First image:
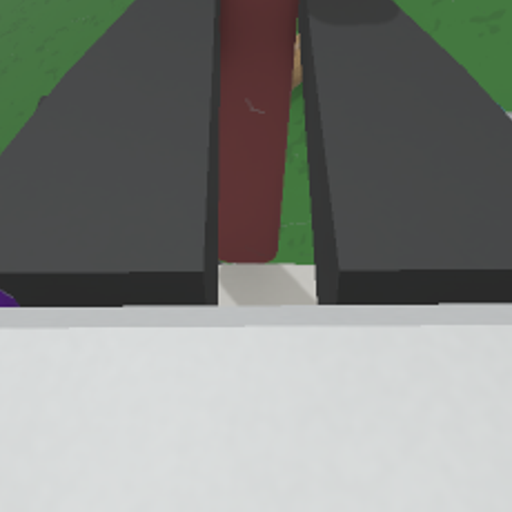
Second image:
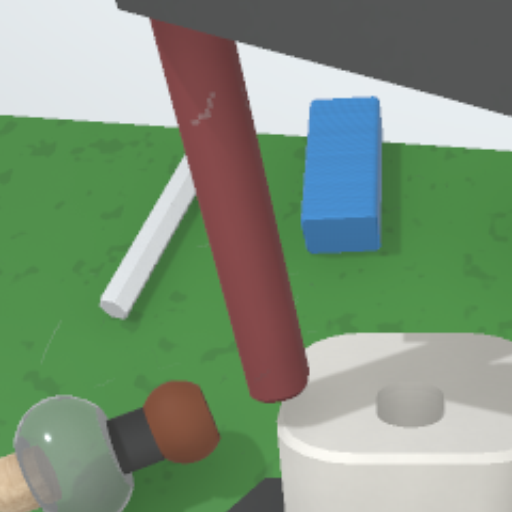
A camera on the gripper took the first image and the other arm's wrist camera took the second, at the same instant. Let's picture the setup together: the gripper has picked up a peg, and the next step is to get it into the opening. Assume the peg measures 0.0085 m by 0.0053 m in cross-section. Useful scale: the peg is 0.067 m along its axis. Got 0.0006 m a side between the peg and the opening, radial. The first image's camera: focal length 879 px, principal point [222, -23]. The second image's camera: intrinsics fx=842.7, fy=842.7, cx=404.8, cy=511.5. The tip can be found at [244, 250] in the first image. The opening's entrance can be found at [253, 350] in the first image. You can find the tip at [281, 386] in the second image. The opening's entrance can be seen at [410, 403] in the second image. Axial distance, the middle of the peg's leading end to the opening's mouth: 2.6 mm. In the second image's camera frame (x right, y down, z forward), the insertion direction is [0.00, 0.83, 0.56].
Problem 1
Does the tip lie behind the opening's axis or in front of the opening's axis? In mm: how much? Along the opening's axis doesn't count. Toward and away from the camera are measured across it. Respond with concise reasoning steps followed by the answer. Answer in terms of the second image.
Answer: The second image: tip at [281, 386], opening at [410, 403]
The first image: tip at [244, 250], opening at [253, 350]
Let g be the gap along the axis, d the offset away from the second image's camera, and s the offset to the right in the second image
s ≈ -12.0 mm
In the second image it looks 1.5 mm out along the axis: 0.89 g + 0.45 d + 0.04 s = 1.5
In the first image it looks -1.0 mm across the axis (right is positive): 1.0 d + 0.03 s = -1.0
Solving: g = 2.5 mm, d = -0.6 mm
=> in front, 0.6 mm

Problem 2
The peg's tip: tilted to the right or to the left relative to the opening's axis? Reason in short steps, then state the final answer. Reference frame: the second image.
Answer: Tip at [281, 386]
20 mm back along its center line: [225, 156]
If it were straight, that would be at [260, 155]
The difference has a component of 37.1 px to the left
At about 12.67 px/mm, that's 37.1 / 12.67 = 2.9 mm
Its rear end leans asin(2.9 / 20) = 8° that way, so its tip points to the right
=> right

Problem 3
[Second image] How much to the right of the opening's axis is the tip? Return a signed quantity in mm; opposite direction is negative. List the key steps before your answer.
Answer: Tip at [281, 386], opening at [410, 403]
Gap along the axis ≈ 2.6 mm
Pushed straight in, it lands at [283, 410]
Its miss has a component of 127.1 px to the left
Scale that way ≈ 10.56 px/mm
Offset = 127.1 / 10.56 = 12.0 mm
=> -12.0

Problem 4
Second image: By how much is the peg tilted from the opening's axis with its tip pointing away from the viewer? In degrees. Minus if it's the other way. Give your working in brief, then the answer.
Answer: If it were straight, the peg would be seen about 64° from end-on
It's seen about 69° from end-on
Its rear end leans 69 - 64 = 5° away from the viewer, so its tip points toward the viewer
=> -5

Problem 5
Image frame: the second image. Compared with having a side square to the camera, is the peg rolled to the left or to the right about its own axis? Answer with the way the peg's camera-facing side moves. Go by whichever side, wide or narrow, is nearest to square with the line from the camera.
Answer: left

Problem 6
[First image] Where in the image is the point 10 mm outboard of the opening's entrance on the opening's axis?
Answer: [253, 298]

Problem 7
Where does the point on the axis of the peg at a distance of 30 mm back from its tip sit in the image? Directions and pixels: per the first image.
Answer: [256, 46]

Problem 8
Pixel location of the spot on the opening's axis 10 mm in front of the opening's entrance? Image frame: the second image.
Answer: [410, 302]

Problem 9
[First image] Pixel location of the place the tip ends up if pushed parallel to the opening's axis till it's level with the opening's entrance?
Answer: [244, 263]
